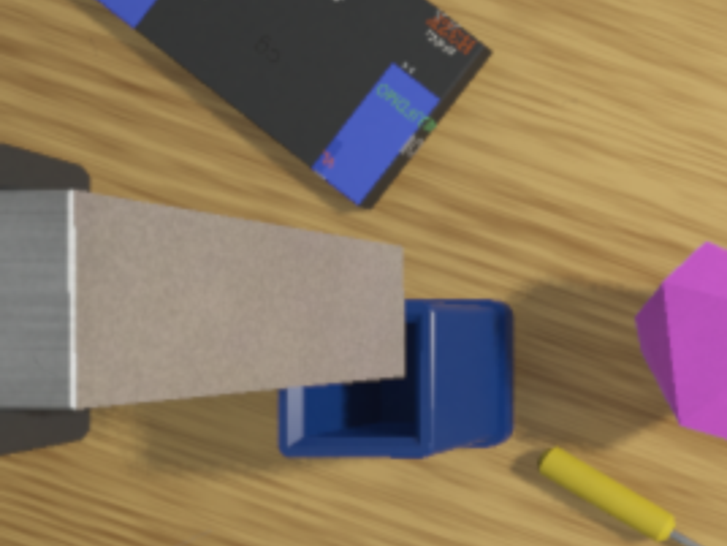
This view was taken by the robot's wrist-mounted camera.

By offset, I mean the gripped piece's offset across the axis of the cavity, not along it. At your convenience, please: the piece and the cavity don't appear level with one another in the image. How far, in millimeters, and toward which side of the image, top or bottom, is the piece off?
Toward the top, 14.2 mm
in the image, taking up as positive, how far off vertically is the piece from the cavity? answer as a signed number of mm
+14.2 mm
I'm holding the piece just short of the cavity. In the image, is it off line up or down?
up
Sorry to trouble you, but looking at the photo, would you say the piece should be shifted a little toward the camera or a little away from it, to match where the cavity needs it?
away
